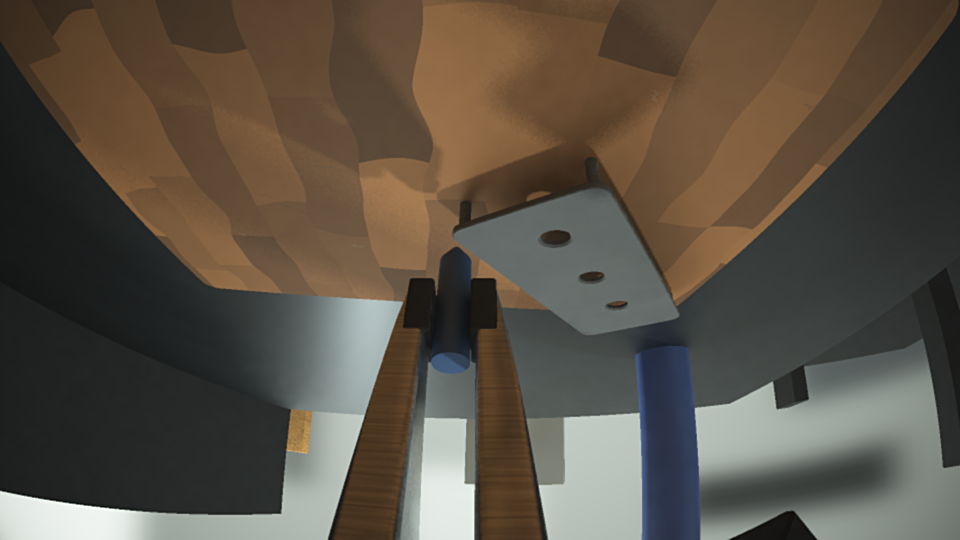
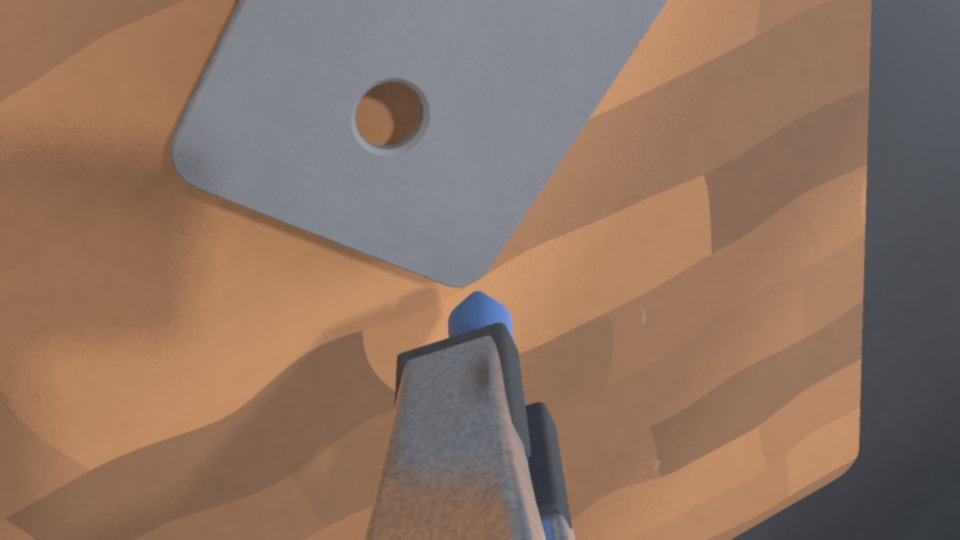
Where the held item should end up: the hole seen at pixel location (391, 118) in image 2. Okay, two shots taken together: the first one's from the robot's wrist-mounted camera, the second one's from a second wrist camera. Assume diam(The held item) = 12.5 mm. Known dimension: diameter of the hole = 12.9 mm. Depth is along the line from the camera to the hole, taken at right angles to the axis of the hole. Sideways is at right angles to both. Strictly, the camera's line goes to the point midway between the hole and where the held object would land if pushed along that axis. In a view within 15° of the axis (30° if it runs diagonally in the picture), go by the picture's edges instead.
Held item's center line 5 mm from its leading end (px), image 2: (478, 313)
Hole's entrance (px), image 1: (555, 239)

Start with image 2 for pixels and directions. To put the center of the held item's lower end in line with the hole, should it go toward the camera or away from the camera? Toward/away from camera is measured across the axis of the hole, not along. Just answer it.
Toward

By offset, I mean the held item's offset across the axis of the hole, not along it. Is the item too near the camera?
No
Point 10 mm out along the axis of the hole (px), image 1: (556, 260)
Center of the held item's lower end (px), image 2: (477, 297)

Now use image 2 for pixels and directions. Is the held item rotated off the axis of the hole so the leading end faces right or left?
Right

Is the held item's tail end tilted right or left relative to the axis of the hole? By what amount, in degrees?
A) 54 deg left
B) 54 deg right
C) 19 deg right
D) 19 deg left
D
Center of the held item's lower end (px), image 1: (456, 249)
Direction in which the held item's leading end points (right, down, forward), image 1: [0.00, -0.70, 0.71]
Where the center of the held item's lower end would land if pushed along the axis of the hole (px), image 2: (465, 279)
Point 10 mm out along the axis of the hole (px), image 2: (407, 138)
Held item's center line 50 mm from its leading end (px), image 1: (451, 352)
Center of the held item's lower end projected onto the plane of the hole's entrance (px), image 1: (457, 234)
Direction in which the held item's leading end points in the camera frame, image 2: [-0.05, -0.62, 0.78]
